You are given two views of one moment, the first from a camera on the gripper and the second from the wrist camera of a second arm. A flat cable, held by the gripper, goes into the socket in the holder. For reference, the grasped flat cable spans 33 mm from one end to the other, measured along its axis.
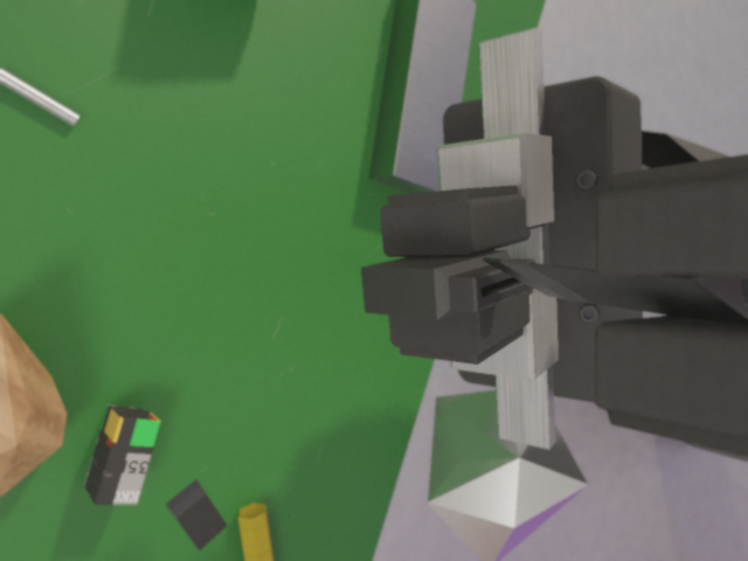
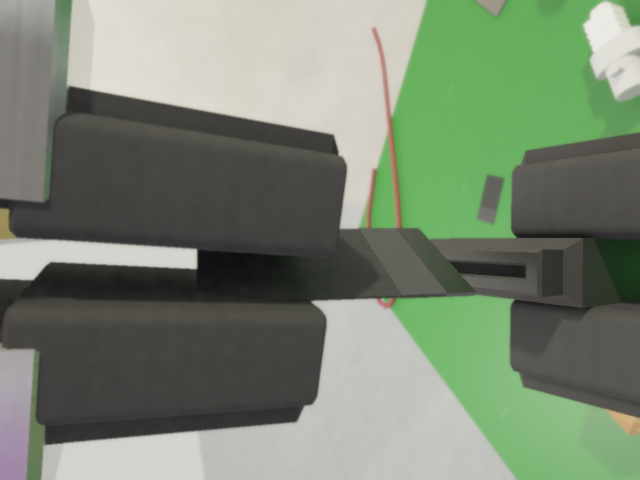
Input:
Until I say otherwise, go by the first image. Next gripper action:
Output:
Tilt the flat cable's tail end 4° toward the top of the picture and 18° away from the viewer, pivoting on its tip. Twist it 29° anticlockwise, as seen from its tail end. Move the flat cable 1 mm toward the bottom of the picture and 2 mm away from the viewer. Then guide it straight in.
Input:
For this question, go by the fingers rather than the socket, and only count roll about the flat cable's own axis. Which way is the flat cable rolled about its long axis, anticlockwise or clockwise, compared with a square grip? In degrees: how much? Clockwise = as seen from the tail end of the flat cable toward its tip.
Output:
21° clockwise
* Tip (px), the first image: (517, 277)
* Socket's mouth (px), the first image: (508, 283)
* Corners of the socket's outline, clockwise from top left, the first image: (481, 288), (531, 271), (531, 279), (482, 297)
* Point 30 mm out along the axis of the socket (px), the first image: (708, 292)
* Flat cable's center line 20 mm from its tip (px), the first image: (625, 292)
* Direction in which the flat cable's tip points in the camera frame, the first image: [-0.50, -0.11, 0.86]
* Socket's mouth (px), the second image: (463, 268)
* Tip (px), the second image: (443, 258)
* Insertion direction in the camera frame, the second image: [0.84, 0.02, 0.55]
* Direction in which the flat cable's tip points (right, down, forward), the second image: [0.97, 0.00, 0.26]
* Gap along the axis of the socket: 2 mm
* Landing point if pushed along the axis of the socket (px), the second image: (455, 258)
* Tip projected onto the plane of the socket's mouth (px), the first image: (504, 277)
